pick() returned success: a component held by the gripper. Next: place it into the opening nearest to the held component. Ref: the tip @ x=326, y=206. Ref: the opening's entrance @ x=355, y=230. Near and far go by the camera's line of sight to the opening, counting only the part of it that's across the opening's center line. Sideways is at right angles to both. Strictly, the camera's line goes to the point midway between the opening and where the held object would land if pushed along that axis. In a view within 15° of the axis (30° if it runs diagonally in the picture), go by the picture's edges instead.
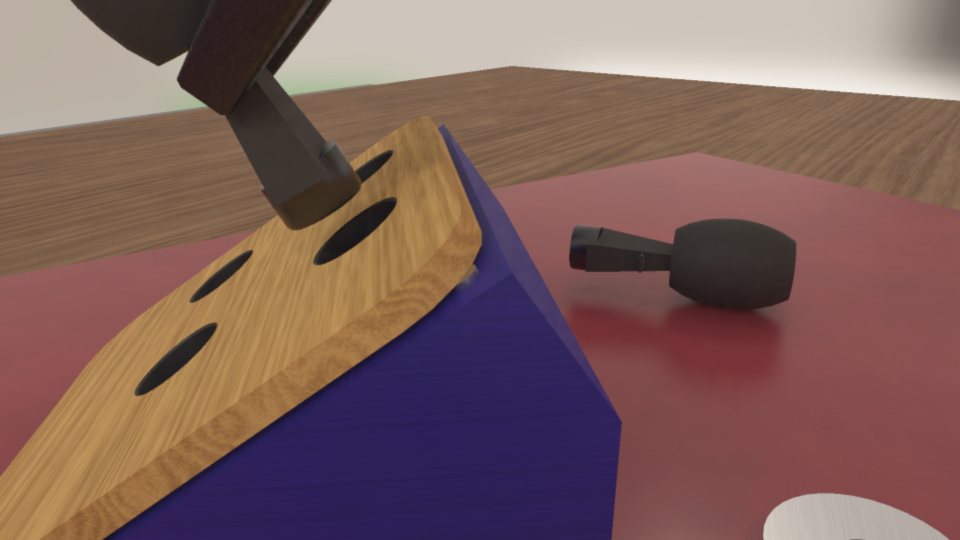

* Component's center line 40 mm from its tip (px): x=208, y=32
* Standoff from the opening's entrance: 7 mm
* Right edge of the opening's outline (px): x=394, y=199
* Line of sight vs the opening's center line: 77°
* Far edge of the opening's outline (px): x=348, y=222
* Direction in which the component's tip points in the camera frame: [0.47, 0.79, 0.39]
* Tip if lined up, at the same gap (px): x=334, y=205
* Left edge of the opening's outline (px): x=315, y=261
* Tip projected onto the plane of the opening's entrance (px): x=345, y=230
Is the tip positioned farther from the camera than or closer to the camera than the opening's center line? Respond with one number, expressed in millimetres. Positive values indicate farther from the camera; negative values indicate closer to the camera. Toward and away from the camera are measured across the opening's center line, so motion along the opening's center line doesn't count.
5
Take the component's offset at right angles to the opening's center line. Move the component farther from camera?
No
